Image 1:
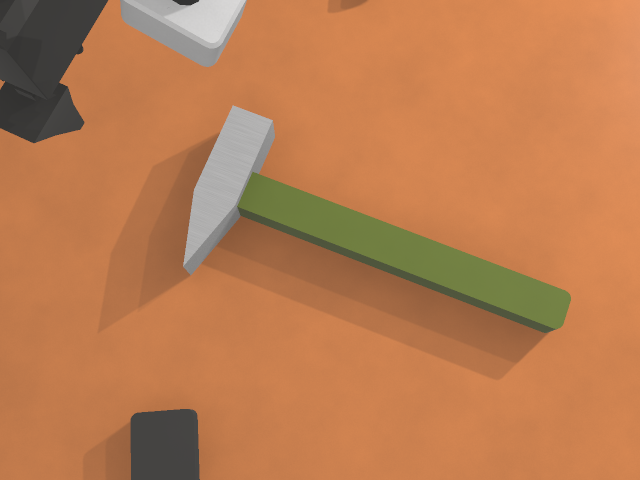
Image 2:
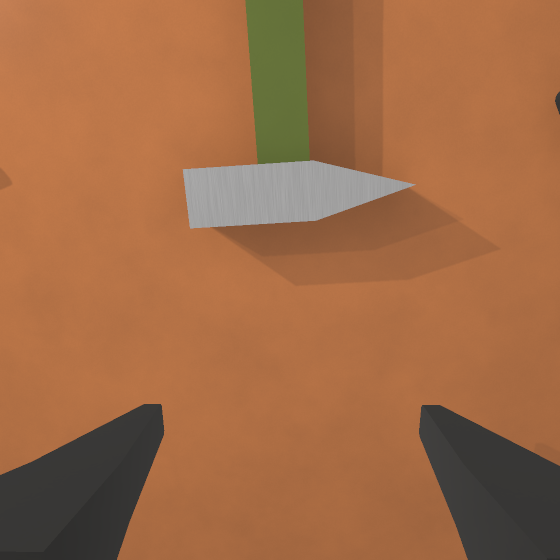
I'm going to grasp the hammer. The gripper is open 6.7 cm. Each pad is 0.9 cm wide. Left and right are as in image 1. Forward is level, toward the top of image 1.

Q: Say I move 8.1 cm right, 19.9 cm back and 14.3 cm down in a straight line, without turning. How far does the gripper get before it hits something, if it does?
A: All the way
